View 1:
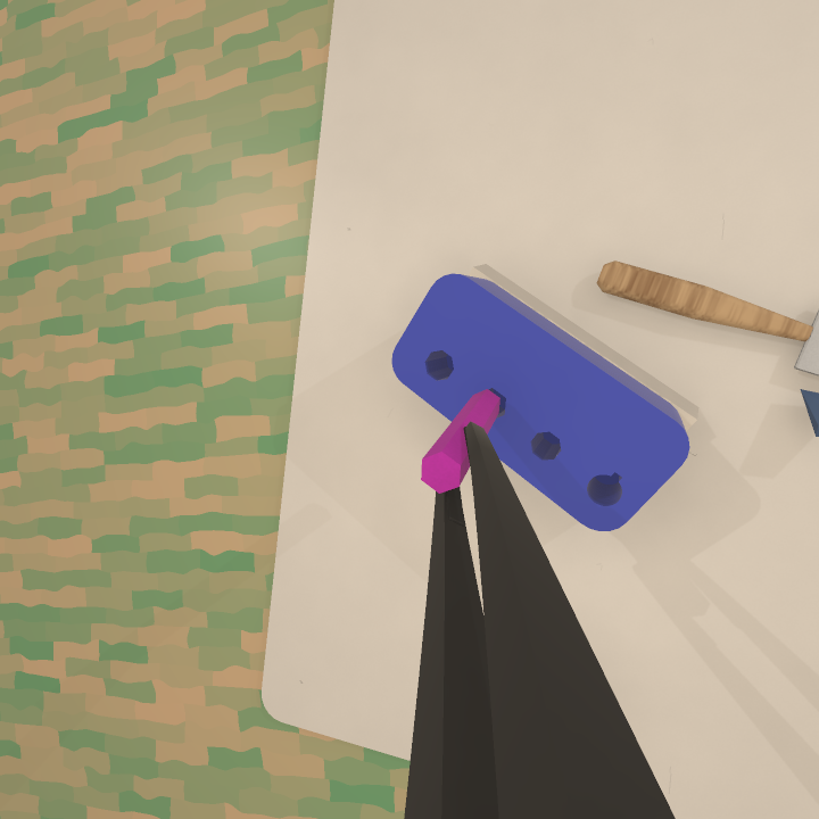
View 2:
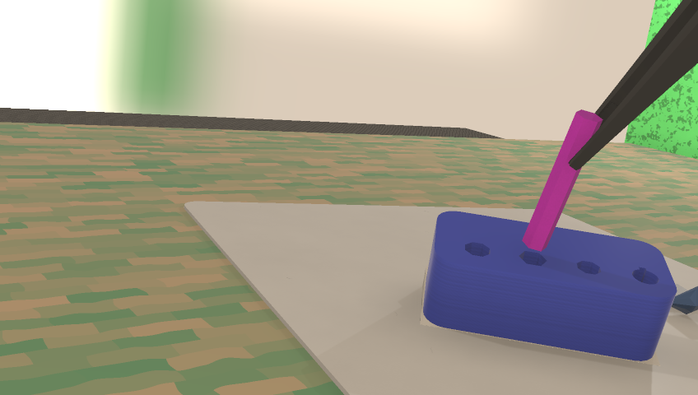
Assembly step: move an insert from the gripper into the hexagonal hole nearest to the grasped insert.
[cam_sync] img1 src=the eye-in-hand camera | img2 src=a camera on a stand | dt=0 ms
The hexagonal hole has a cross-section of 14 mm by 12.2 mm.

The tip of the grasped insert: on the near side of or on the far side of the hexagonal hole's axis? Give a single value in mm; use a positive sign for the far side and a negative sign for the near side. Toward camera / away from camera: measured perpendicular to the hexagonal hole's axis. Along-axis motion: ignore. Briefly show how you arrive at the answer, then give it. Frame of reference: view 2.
View 2: leading end at (534, 243), hexagonal hole at (532, 258)
View 1: leading end at (486, 403), hexagonal hole at (490, 404)
Let g be the gap along the axis, d the offset away from view 2's camera, and s the offset to the right in view 2
s ≈ -1.1 mm
In view 2 it looks 7.0 mm out along the axis: 0.87 g + 0.5 d = 7.0
In view 1 it looks 1.4 mm out along the axis: 0.31 g - 0.94 d - 0.16 s = 1.4
Solving: g = 7.4 mm, d = 1.1 mm
Answer: +1.1
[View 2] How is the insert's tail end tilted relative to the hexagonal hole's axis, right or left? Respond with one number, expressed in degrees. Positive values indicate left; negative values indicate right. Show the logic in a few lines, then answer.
Leading end at (534, 243)
50 mm back along its center line: (572, 155)
If it were straight, that would be at (557, 151)
The difference has a component of 15.3 px right
At about 2.25 px/mm, that's 15.3 / 2.25 = 6.8 mm
Its tail end leans asin(6.8 / 50) = 8° that way, so its leading end points left
Answer: -8
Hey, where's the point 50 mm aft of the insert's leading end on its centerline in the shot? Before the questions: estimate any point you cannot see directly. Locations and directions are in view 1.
(457, 446)
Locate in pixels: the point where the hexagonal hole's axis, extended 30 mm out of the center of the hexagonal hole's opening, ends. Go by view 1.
(468, 418)
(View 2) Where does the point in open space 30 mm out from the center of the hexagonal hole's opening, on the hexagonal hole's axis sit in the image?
(546, 205)
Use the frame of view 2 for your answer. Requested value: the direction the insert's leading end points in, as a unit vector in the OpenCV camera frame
[-0.23, 0.84, 0.48]
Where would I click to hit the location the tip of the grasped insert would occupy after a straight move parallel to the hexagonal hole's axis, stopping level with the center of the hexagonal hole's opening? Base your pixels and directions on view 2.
(530, 256)
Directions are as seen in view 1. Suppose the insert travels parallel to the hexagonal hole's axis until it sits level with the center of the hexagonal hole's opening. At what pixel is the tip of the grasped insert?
(490, 400)
